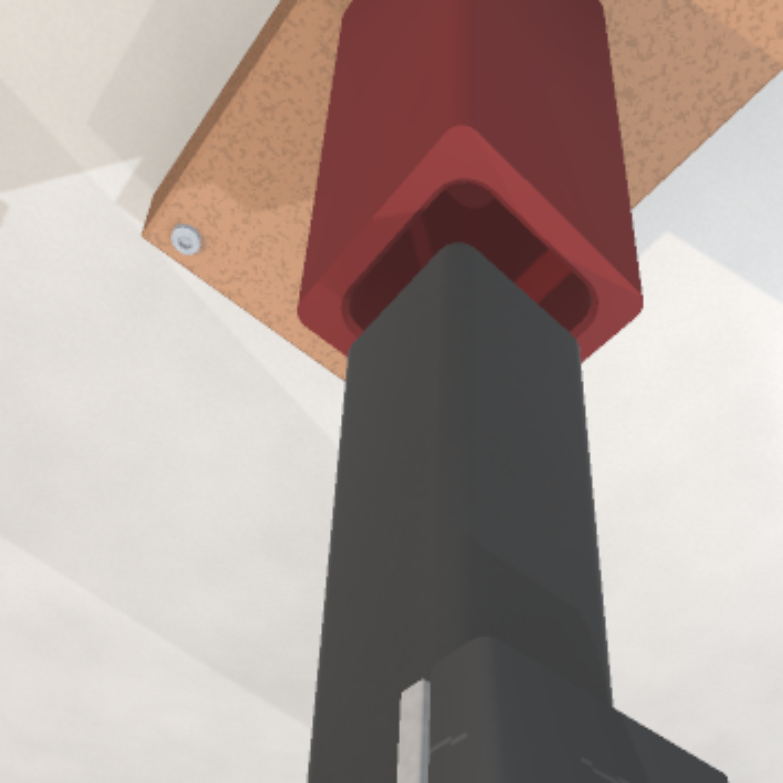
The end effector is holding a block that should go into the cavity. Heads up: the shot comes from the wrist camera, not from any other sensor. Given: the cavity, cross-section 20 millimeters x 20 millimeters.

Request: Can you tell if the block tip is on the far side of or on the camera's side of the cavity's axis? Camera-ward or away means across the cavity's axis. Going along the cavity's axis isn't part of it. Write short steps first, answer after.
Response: Tip at (463, 350), cavity at (469, 309)
Gap along the axis ≈ 5.7 mm
Pushed straight in, it lands at (464, 315)
Its miss has a component of 6.0 px away from the camera
Scale that way ≈ 8.61 px/mm
Offset = 6.0 / 8.61 = 0.7 mm
Final answer: Far side
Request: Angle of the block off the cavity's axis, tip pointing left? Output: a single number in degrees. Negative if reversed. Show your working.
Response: Tip at (463, 350)
30 mm back along its center line: (463, 570)
If it were straight, that would be at (460, 572)
The difference has a component of 3.1 px right
At about 11.54 px/mm, that's 3.1 / 11.54 = 0.3 mm
Its back end leans asin(0.3 / 30) = 1° that way, so its tip points left
Final answer: +1
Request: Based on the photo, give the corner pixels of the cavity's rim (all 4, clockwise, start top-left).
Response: (463, 171), (604, 305), (474, 419), (335, 313)
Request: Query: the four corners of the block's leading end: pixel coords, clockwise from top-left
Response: (457, 238), (579, 346), (468, 442), (348, 354)
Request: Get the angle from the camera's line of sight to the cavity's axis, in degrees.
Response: 34°
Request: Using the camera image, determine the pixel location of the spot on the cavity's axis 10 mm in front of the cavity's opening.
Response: (468, 372)
